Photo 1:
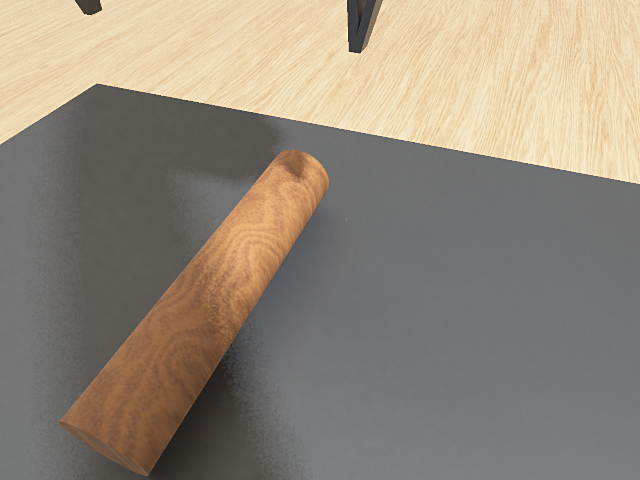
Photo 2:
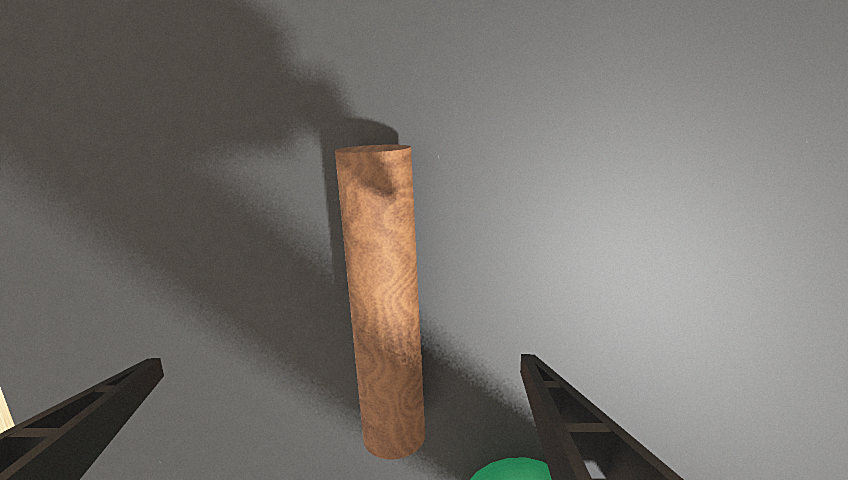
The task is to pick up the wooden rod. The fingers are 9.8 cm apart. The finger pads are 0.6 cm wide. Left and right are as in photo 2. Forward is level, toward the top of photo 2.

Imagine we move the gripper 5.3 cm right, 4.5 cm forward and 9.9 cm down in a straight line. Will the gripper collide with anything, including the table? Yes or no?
Yes
